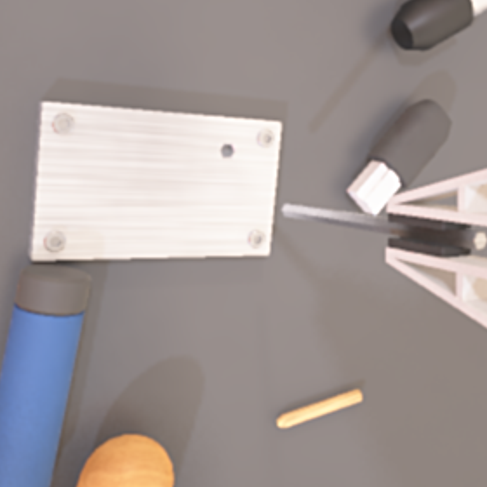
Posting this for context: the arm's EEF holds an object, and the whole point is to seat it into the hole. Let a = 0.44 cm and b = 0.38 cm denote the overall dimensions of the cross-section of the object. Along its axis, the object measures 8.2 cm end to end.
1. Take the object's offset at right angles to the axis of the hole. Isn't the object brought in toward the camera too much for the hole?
No
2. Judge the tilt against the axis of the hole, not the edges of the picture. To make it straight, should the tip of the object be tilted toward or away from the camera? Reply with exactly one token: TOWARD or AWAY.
AWAY
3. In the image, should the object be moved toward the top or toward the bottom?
Top
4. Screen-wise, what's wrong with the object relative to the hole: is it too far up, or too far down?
It's too far down on the screen.
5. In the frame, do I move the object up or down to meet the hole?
up
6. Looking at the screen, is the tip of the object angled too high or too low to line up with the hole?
Too low
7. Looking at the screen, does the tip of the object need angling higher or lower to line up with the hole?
Higher
